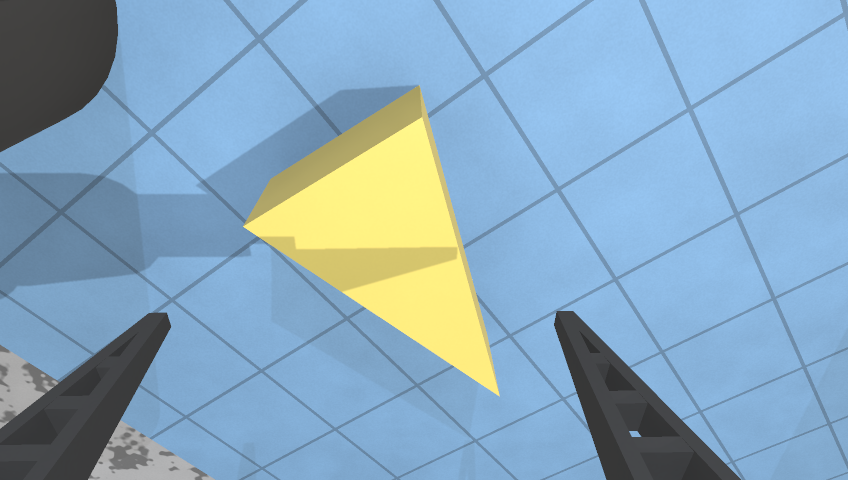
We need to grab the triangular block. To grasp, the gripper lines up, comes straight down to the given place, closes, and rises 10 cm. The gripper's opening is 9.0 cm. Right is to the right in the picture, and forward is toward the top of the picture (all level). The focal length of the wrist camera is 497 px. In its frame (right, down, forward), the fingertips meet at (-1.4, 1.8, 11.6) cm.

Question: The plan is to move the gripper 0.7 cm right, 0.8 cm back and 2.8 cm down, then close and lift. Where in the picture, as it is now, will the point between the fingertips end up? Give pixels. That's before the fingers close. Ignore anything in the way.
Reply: (397, 276)

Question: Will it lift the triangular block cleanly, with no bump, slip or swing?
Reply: No.
